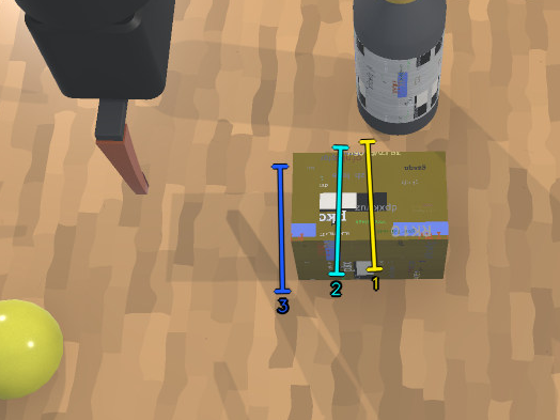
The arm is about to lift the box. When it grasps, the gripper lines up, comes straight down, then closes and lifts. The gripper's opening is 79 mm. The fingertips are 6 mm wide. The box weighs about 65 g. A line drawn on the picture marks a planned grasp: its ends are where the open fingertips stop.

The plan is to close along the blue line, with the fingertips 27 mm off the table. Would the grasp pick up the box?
No
